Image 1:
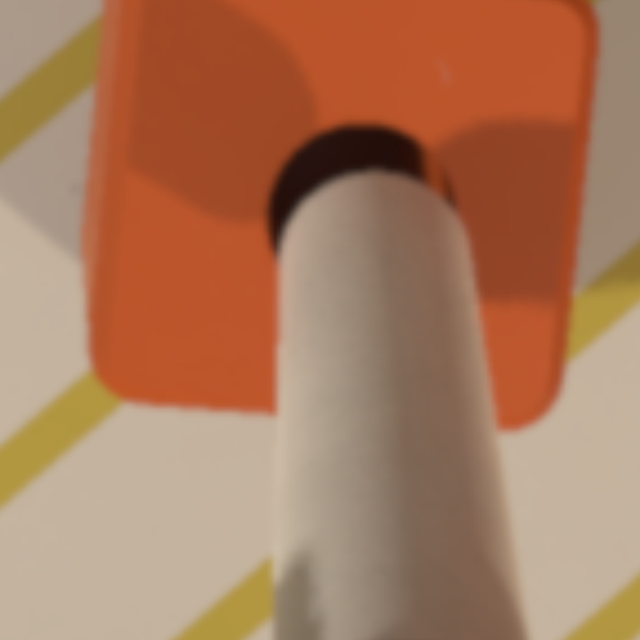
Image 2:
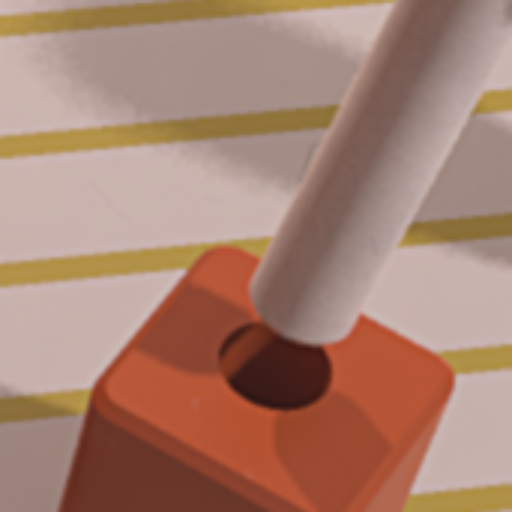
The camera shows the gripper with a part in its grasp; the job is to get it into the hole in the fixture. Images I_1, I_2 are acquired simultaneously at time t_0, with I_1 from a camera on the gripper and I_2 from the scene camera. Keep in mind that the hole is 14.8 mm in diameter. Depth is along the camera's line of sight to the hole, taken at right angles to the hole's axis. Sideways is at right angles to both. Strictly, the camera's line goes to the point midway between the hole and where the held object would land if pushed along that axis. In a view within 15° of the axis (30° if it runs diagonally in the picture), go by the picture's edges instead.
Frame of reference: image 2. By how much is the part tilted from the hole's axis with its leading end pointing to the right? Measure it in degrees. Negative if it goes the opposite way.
-7
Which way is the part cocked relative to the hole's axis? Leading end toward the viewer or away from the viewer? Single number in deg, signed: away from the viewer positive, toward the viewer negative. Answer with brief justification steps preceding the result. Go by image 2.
Leading end at [298, 310]
30 mm back along its center line: [396, 126]
If it were straight, that would be at [357, 142]
The difference has a component of 31.1 px away from the viewer
At about 6.01 px/mm, that's 31.1 / 6.01 = 5.2 mm
Its rear end leans asin(5.2 / 30) = 10° that way, so its leading end points toward the viewer
Answer: -10
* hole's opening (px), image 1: [361, 217]
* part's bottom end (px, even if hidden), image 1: [374, 257]
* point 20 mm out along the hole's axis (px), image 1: [395, 270]
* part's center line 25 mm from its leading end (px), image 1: [384, 406]
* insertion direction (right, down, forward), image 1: [-0.10, -0.06, 0.99]
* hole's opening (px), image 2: [275, 365]
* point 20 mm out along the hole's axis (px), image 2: [312, 260]
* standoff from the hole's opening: 9.8 mm
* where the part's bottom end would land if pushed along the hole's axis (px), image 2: [280, 360]
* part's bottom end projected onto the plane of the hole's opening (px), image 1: [359, 231]
